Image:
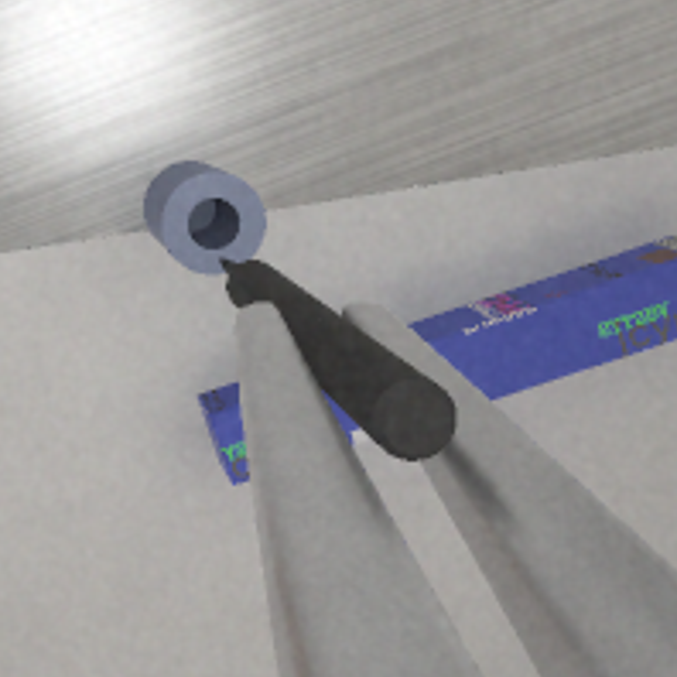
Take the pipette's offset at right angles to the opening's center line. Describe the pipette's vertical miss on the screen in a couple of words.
Too far down

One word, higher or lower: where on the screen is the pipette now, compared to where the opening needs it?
lower
